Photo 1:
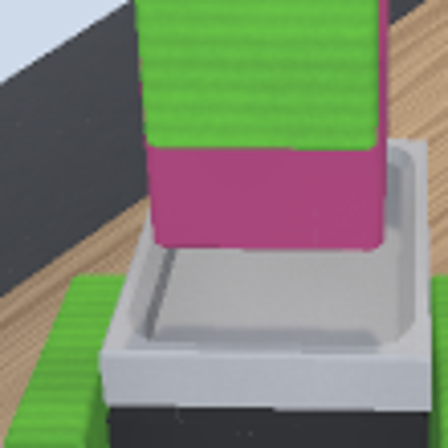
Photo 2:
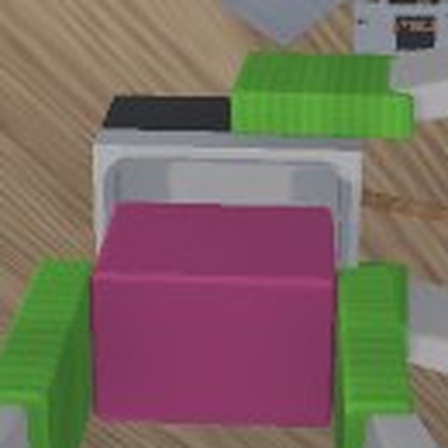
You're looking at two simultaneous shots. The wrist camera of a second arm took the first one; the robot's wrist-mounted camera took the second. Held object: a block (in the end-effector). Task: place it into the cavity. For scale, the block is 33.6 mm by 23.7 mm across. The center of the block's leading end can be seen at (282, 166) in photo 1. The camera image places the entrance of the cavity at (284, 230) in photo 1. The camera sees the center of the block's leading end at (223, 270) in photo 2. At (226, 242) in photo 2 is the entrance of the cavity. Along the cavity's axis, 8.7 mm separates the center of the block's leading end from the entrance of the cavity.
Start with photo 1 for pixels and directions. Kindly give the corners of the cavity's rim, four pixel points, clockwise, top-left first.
(194, 147), (402, 150), (400, 336), (136, 332)
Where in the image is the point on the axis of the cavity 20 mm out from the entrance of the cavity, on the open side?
(279, 77)
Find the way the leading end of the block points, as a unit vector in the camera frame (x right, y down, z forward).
[0.00, 0.93, 0.38]
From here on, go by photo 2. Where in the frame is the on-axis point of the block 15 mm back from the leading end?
(216, 326)
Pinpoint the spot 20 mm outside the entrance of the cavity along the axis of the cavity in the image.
(218, 311)
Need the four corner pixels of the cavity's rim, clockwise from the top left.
(112, 164), (342, 170), (336, 317), (116, 311)
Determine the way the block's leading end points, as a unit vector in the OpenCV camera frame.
[0.02, -0.29, 0.96]
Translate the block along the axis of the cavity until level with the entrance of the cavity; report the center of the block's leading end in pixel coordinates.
(226, 242)
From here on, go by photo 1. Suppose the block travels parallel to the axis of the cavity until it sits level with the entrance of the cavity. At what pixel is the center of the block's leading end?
(284, 230)
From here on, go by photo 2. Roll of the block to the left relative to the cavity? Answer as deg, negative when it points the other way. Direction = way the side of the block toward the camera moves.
0
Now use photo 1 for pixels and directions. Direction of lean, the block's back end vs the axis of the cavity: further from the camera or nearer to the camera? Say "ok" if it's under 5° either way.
ok
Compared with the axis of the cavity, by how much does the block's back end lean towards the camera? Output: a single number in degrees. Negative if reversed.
0
